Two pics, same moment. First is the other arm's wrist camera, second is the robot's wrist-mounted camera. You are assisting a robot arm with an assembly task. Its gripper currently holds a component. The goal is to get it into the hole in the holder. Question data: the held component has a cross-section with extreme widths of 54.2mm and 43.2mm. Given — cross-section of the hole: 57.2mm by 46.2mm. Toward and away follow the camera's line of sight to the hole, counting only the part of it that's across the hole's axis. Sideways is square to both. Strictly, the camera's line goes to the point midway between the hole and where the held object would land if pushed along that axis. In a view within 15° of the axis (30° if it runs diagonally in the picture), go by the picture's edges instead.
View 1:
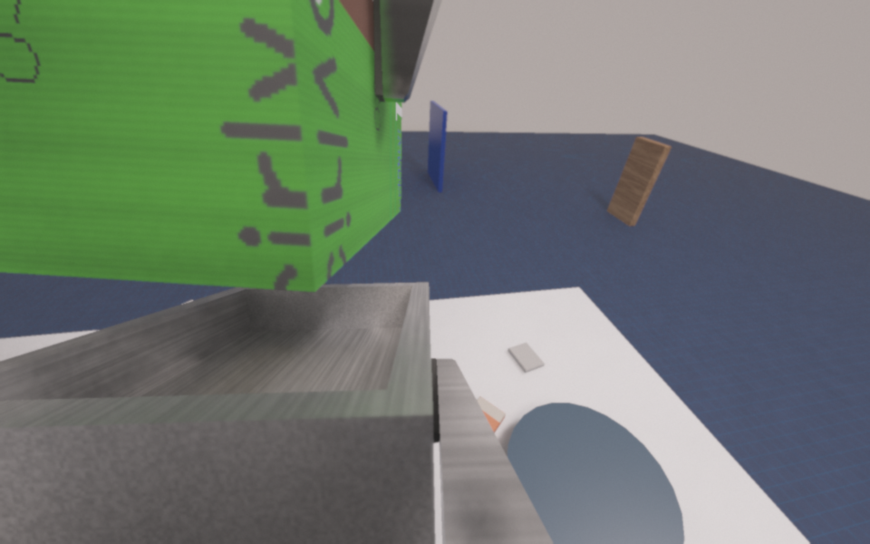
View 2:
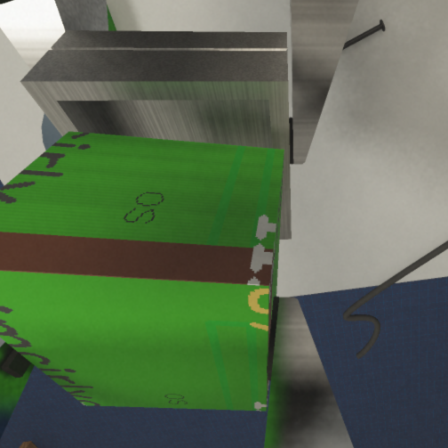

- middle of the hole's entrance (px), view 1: [283, 315]
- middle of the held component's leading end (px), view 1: [258, 226]
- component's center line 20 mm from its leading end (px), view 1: [240, 101]
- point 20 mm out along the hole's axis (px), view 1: [274, 207]
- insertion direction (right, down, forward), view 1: [0.02, 0.99, 0.14]
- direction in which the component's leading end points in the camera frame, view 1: [-0.05, 0.94, 0.33]
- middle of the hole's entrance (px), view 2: [197, 184]
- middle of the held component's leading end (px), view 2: [197, 231]
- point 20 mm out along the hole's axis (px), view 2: [184, 243]
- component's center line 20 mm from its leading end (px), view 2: [173, 298]
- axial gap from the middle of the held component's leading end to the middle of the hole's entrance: 16.8 mm
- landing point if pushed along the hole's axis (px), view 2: [206, 183]
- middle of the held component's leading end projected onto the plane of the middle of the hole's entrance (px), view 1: [266, 316]

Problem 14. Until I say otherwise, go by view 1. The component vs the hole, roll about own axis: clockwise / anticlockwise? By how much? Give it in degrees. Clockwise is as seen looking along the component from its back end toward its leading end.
4° clockwise

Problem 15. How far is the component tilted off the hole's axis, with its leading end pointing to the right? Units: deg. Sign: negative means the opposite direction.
2

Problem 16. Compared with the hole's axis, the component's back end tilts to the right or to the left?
left

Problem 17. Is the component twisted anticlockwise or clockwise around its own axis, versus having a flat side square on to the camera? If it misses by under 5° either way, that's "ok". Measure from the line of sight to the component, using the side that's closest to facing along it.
clockwise

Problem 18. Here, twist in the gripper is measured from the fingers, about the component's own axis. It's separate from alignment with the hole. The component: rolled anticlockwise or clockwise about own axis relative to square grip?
clockwise

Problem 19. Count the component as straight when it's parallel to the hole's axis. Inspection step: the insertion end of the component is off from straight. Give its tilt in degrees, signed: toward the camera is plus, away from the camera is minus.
-12°

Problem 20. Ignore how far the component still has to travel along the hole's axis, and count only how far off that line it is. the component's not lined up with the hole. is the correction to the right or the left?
to the right

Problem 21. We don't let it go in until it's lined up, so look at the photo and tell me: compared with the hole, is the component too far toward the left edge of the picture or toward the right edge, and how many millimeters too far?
Toward the left edge, 2.8 mm

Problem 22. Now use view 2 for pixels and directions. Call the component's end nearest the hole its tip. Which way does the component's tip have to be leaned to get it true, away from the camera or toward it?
Toward

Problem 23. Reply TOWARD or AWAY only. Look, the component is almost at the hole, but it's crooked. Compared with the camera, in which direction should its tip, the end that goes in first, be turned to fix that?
TOWARD
